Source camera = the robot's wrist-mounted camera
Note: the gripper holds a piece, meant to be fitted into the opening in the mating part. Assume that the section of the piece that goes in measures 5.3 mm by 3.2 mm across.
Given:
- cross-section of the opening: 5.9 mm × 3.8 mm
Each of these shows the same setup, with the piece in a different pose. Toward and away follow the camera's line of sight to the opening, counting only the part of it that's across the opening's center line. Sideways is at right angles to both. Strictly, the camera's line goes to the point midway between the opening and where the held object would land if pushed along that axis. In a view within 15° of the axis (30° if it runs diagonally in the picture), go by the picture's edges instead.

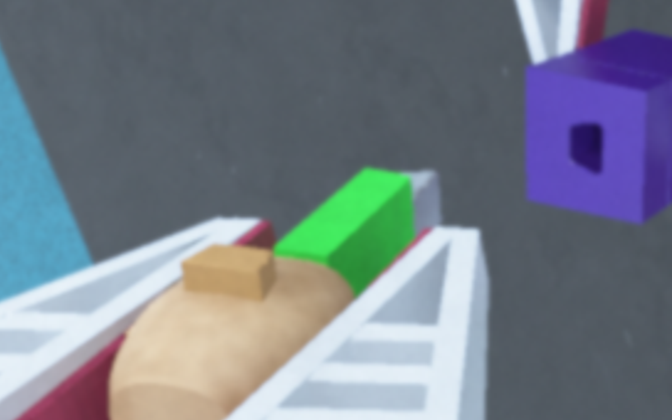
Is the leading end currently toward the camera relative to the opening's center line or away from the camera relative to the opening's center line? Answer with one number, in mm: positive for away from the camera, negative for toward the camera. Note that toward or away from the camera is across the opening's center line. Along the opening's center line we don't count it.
-3.0
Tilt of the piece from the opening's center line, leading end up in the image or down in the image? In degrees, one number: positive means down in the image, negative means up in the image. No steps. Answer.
-11.8

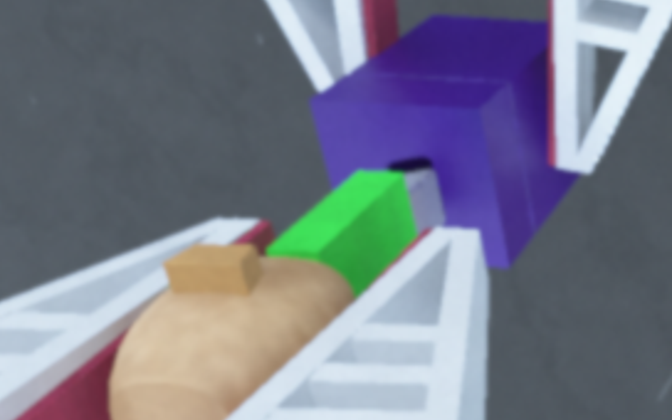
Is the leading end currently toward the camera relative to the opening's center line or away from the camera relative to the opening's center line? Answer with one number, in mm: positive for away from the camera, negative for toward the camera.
-1.0
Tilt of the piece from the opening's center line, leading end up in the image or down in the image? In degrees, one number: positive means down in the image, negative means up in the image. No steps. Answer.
0.0

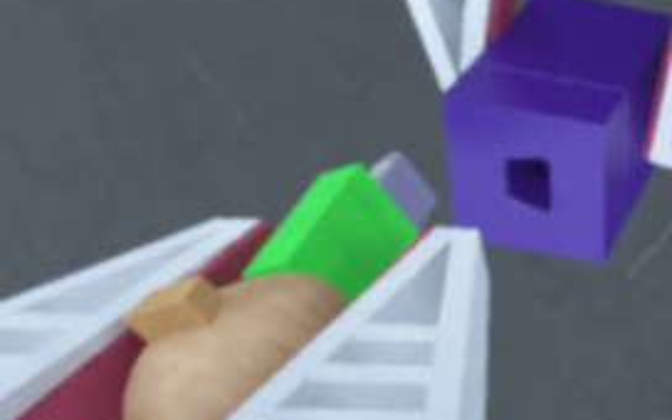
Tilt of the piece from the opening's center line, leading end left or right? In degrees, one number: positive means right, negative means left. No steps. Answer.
-3.9

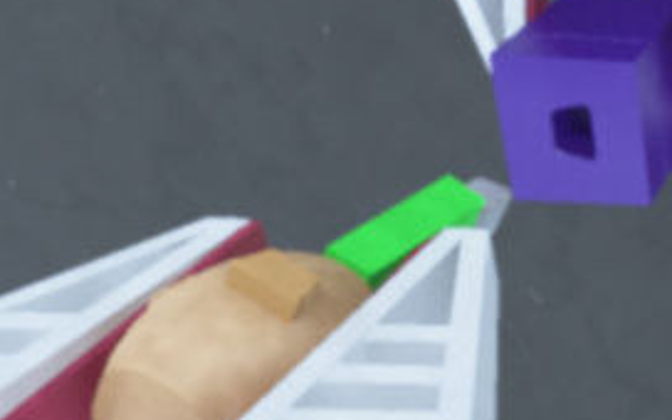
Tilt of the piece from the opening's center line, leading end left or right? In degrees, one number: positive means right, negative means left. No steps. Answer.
10.1

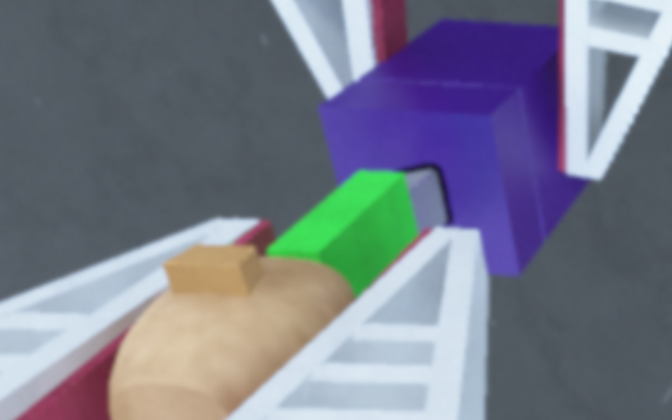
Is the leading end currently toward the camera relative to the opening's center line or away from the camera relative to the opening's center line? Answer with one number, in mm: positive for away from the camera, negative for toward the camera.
0.0
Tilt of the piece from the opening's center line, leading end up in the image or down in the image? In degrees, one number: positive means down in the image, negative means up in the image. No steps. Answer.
0.0

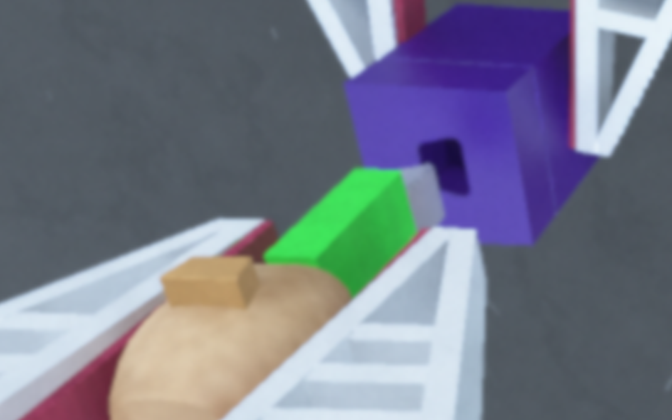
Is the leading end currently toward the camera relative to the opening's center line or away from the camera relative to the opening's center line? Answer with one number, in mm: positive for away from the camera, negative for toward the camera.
-1.4
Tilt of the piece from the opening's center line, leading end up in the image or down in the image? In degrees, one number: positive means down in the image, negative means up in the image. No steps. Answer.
-1.8

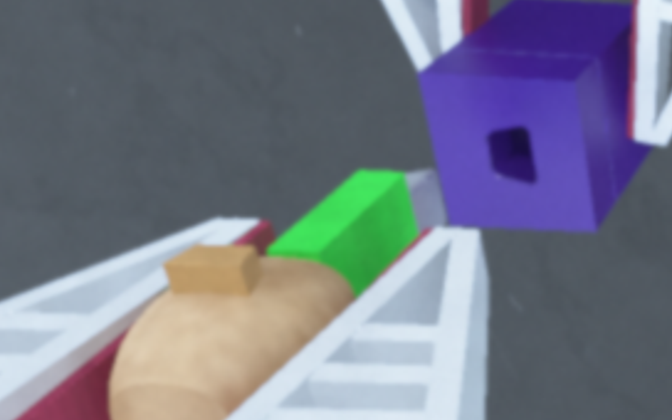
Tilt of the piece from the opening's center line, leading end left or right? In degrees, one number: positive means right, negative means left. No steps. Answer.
0.0
